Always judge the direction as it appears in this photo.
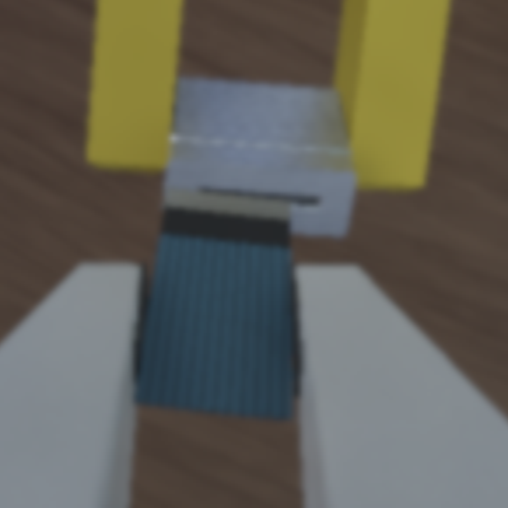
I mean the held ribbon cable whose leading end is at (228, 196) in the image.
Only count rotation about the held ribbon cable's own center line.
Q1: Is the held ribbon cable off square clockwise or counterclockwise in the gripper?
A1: Clockwise
